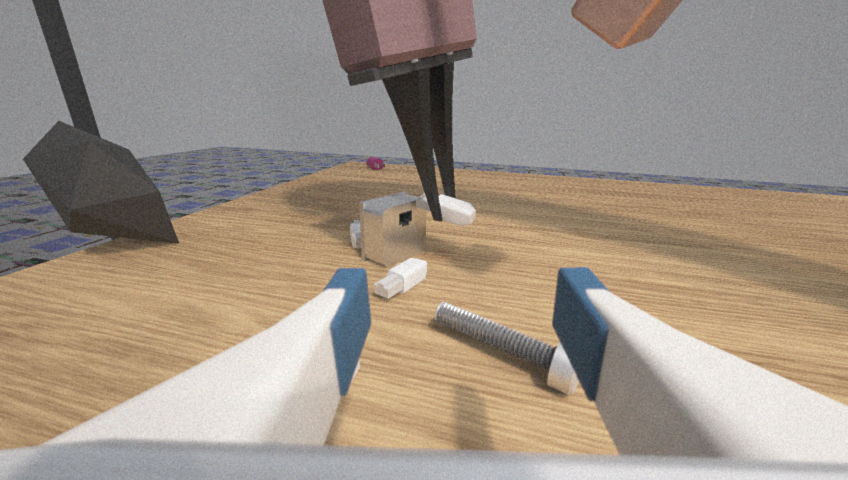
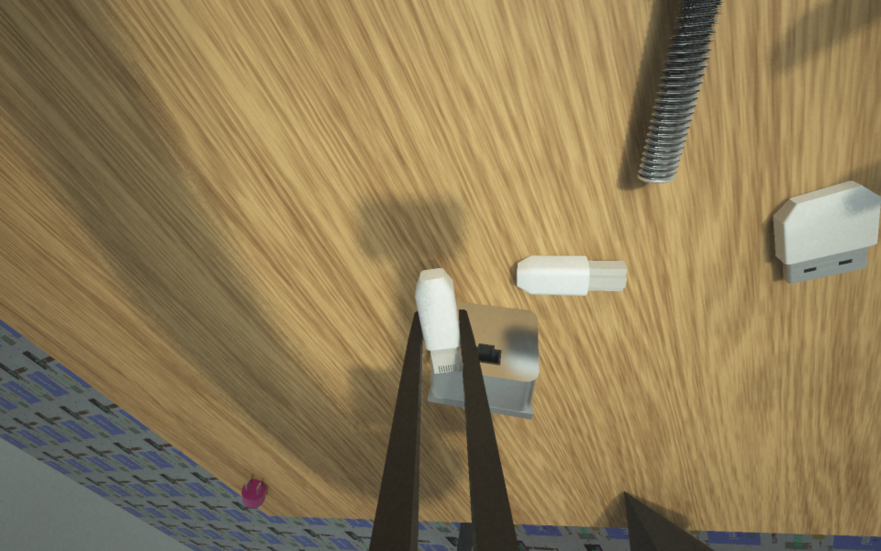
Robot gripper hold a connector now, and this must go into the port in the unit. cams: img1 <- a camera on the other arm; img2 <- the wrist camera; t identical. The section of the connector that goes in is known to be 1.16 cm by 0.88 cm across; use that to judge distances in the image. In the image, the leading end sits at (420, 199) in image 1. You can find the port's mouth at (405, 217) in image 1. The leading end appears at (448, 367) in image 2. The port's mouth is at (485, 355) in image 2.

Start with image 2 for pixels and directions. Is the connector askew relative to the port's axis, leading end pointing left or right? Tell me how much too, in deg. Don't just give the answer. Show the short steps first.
Leading end at (448, 367)
30 mm back along its center line: (437, 308)
If it were straight, that would be at (448, 314)
The difference has a component of 11.4 px left
At about 2.58 px/mm, that's 11.4 / 2.58 = 4.4 mm
Its tail end leans asin(4.4 / 30) = 8° that way, so its leading end points right
=> right, 8°
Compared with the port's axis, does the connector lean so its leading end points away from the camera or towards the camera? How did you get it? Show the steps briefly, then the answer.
Leading end at (448, 367)
30 mm back along its center line: (437, 308)
If it were straight, that would be at (448, 314)
The difference has a component of 7.2 px away from the camera
At about 1.71 px/mm, that's 7.2 / 1.71 = 4.2 mm
Its tail end leans asin(4.2 / 30) = 8° that way, so its leading end points towards the camera
=> towards
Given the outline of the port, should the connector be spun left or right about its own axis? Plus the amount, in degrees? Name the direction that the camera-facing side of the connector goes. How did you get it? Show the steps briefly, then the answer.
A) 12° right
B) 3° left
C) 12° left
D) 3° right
Across its leading end, its midline runs from (434, 368) to (461, 365)
Matched to the port, that would run from (435, 366) to (461, 367)
So it's rolled about 12° right
=> C
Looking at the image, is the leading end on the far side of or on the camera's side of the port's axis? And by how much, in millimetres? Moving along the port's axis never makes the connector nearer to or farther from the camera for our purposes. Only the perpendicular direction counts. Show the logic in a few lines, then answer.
Image 2: leading end at (448, 367), port at (485, 355)
Image 1: leading end at (420, 199), port at (405, 217)
Let g be the gap along the axis, d the offset away from image 2's camera, and s the offset to the right in image 2
s ≈ -15.9 mm
In image 2 it looks -6.9 mm out along the axis: 0.68 g + 0.74 d + 0.05 s = -6.9
In image 1 it looks -16.2 mm across the axis (down is positive): 0.86 d + 0.51 s = -16.2
Solving: g = 1.3 mm, d = -9.4 mm
=> camera's side, 9.4 mm
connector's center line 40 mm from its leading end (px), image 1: (466, 215)
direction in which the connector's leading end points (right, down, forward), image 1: [-0.85, -0.32, 0.42]
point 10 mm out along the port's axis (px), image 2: (486, 339)
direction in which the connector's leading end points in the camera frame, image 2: [0.15, 0.89, 0.44]
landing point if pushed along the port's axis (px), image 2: (448, 369)
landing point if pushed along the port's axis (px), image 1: (418, 199)
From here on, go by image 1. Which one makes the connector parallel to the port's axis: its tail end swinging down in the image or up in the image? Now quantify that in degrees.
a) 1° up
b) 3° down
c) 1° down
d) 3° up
d
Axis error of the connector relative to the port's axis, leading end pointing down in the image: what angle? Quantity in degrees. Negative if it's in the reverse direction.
-3
